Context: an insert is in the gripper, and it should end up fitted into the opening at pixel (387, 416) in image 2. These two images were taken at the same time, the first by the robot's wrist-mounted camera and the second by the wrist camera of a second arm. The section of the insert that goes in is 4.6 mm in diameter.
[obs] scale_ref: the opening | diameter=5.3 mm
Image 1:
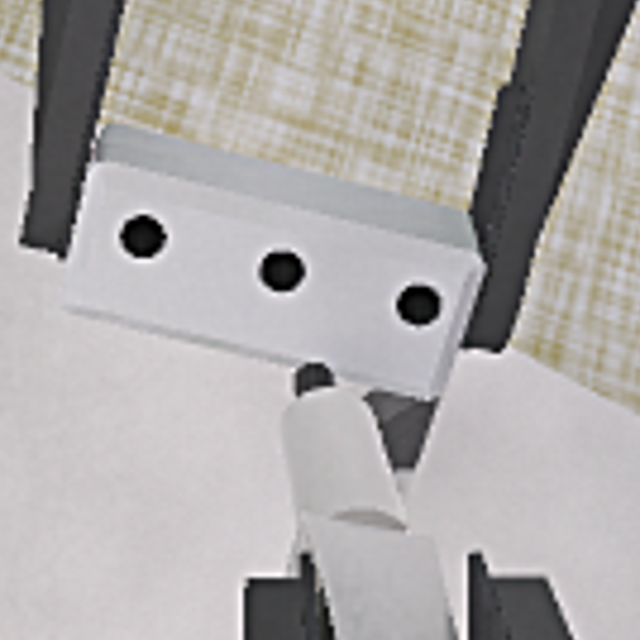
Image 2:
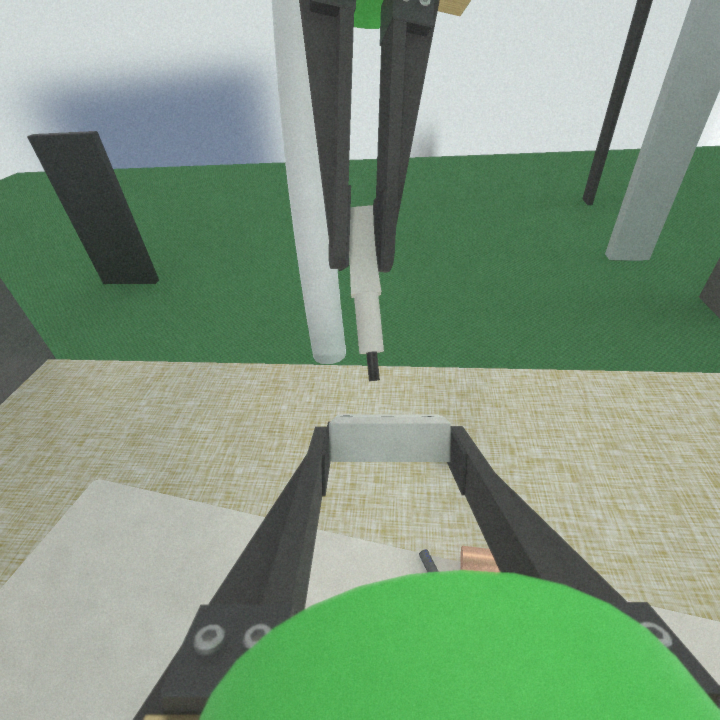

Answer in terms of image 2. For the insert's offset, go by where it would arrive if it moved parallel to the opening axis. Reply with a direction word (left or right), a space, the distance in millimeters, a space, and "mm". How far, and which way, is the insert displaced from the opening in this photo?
left 5.2 mm
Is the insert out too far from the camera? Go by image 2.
Yes
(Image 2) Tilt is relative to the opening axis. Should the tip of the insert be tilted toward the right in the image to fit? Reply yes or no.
no
